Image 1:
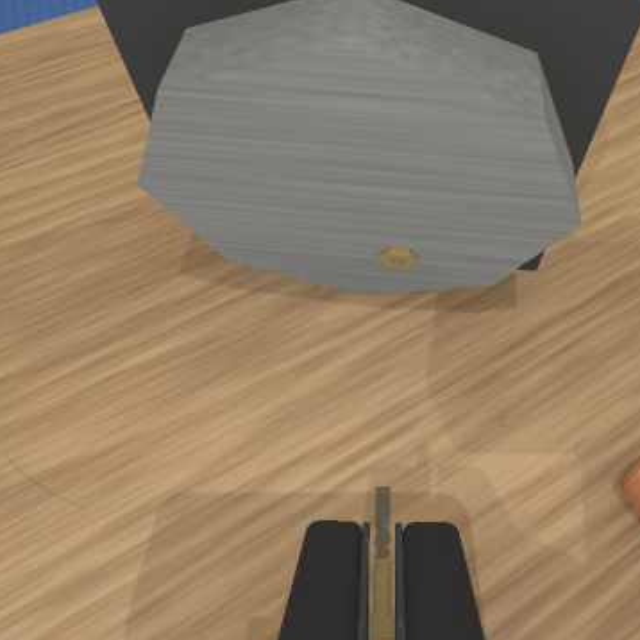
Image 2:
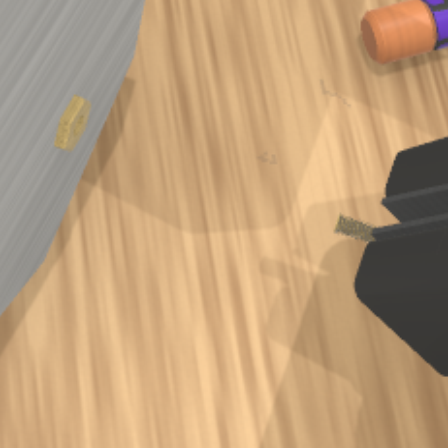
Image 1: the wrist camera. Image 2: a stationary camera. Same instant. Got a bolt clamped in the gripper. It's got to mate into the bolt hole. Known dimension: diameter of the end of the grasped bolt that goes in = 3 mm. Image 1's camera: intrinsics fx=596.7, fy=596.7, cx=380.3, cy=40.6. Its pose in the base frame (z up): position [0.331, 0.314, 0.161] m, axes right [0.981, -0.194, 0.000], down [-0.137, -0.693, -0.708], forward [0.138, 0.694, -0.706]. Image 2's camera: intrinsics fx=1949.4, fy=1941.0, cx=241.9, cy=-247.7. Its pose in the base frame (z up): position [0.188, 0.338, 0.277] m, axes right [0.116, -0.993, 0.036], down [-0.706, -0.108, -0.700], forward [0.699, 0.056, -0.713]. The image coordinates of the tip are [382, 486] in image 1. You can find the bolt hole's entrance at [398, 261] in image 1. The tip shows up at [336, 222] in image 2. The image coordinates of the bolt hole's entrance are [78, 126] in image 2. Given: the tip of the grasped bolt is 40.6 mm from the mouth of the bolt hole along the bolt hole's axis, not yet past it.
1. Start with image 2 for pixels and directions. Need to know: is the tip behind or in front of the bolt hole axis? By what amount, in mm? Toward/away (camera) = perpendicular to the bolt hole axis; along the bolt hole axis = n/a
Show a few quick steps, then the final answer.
Image 2: tip at [336, 222], bolt hole at [78, 126]
Image 1: tip at [382, 486], bolt hole at [398, 261]
Let g be the gap along the axis, d the offset away from image 2's camera, and s the offset downward in image 2
s ≈ -0.7 mm
In image 2 it looks 39.0 mm out along the axis: 0.96 g + 0.27 d = 39.0
In image 1 it looks 0.4 mm across the axis (right is positive): 0.52 d - 0.86 s = 0.4
Solving: g = 40.7 mm, d = -0.4 mm
Answer: In front, 0.4 mm
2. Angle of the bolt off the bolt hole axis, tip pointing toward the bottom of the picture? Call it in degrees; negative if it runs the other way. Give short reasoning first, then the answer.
Tip at [336, 222]
10 mm back along its center line: [404, 245]
If it were straight, that would be at [403, 249]
The difference has a component of 4.2 px toward the top of the picture
At about 7.25 px/mm, that's 4.2 / 7.25 = 0.6 mm
Its back end leans asin(0.6 / 10) = 3° that way, so its tip points toward the bottom of the picture
Answer: 3
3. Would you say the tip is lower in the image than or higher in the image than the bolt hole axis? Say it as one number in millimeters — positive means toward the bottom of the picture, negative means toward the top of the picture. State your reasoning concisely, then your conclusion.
Tip at [336, 222], bolt hole at [78, 126]
Gap along the axis ≈ 40.6 mm
Pushed straight in, it lands at [79, 121]
Its miss has a component of 5.0 px toward the top of the picture
Scale that way ≈ 6.93 px/mm
Offset = 5.0 / 6.93 = 0.7 mm
Answer: -0.7
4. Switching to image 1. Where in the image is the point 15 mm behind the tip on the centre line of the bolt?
[381, 605]
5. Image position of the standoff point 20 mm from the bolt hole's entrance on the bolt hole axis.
[390, 358]
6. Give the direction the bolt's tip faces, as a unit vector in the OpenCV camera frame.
[0.01, -0.73, 0.68]
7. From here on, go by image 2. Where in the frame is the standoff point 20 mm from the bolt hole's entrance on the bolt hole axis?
[202, 175]
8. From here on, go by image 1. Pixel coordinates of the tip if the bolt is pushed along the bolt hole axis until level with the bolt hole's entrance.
[400, 260]
